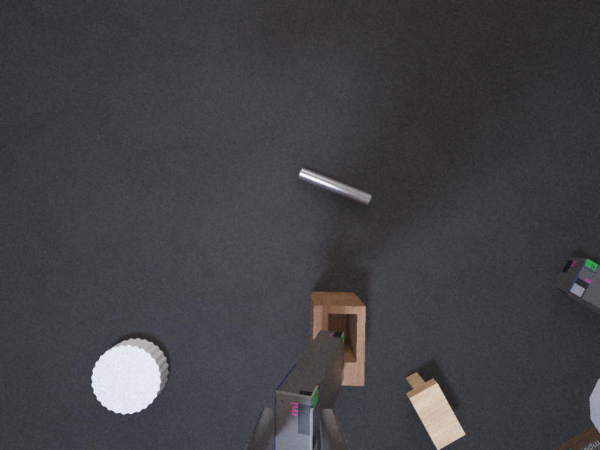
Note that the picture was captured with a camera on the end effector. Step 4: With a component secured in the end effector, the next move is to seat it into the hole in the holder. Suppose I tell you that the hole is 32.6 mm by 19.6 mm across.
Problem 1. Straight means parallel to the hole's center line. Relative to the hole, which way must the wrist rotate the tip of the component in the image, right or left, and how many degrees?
Left, 16 degrees
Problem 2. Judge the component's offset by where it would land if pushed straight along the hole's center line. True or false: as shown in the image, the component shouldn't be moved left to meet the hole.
True
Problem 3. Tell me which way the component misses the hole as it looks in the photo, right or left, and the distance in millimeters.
Left, 9.6 millimeters
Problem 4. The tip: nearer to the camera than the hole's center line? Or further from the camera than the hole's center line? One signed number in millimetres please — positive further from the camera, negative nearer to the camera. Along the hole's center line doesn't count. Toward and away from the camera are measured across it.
+5.6
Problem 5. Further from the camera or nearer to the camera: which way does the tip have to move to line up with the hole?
Nearer
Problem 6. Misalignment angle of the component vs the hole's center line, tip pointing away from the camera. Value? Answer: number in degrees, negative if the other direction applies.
+8
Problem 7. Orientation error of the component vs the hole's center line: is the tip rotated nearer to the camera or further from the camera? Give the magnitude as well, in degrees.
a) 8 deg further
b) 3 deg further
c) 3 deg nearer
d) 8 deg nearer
a
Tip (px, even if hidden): (332, 353)
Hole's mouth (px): (342, 338)
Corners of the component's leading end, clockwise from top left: (321, 330), (343, 333), (343, 376), (321, 372)
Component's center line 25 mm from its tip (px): (324, 369)
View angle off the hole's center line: 22 deg
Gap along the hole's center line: 3.8 mm
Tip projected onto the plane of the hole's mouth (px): (331, 350)
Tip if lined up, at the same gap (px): (343, 340)
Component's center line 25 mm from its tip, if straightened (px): (337, 371)
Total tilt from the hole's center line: 18 deg
